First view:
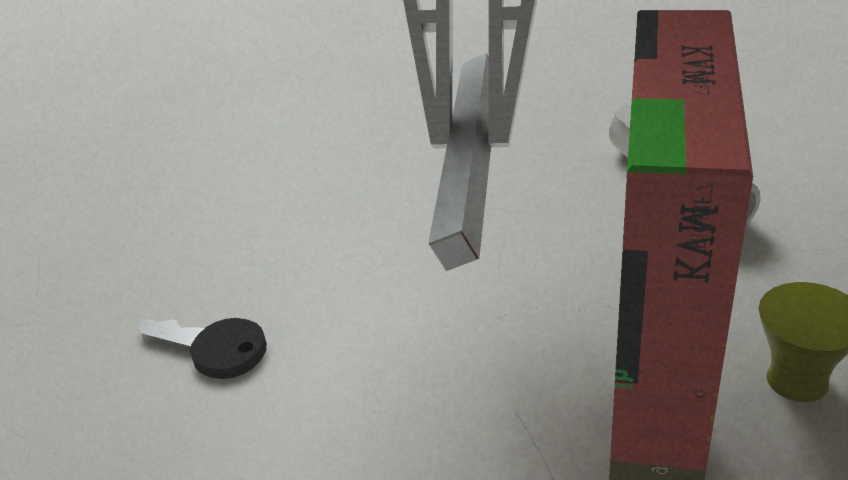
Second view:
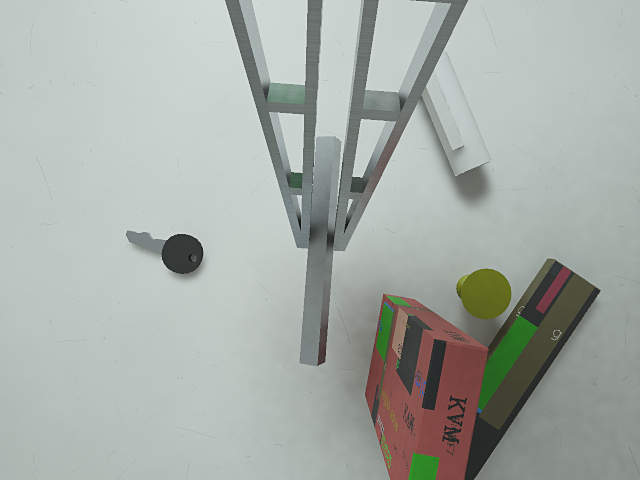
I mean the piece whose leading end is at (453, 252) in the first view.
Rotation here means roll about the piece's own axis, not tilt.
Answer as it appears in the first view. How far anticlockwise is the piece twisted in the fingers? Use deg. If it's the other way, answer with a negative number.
24

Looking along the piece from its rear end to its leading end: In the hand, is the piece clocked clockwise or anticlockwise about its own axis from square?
Clockwise

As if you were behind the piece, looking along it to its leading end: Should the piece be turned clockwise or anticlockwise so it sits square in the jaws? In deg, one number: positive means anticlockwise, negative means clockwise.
24
